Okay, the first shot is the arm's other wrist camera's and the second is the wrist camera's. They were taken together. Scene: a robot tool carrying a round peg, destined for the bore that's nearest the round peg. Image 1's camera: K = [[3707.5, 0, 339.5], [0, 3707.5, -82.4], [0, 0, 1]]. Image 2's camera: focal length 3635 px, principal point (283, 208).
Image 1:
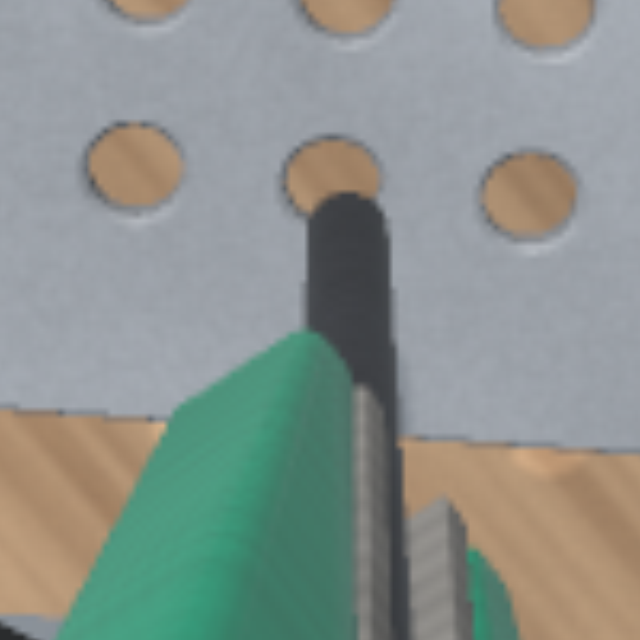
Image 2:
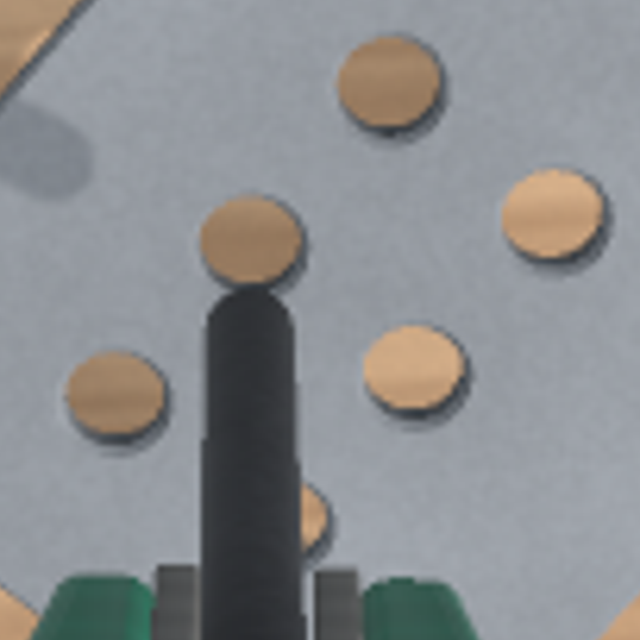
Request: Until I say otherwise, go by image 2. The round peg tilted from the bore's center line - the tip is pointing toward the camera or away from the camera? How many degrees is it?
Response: 1° toward

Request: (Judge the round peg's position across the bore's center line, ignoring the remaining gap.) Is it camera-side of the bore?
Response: No.

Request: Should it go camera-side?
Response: Yes.
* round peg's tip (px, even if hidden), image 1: (347, 228)
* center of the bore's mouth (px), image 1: (332, 188)
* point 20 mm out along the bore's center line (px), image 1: (332, 298)
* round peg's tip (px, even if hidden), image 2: (249, 326)
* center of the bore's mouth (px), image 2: (249, 248)
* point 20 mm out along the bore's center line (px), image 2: (247, 376)
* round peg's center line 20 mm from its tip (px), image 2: (250, 473)
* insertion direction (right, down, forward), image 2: [0.00, -0.32, 0.95]
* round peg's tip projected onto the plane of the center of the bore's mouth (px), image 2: (250, 267)
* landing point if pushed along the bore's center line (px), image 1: (346, 177)
